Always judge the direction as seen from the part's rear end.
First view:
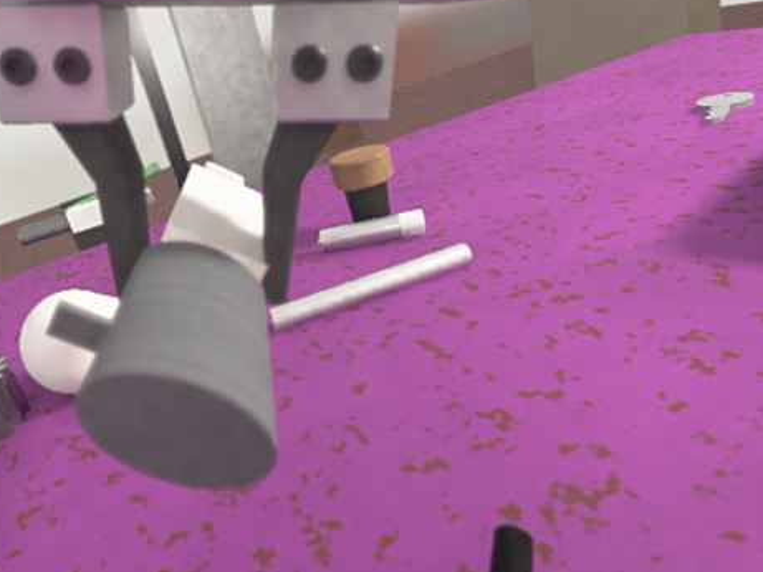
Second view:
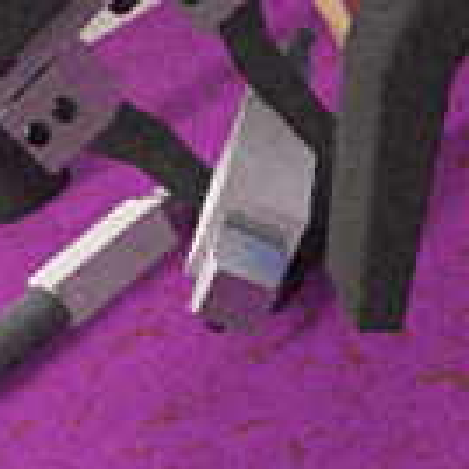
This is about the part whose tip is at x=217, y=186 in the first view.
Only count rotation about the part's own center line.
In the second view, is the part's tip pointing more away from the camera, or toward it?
Toward
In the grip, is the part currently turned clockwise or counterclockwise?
Clockwise
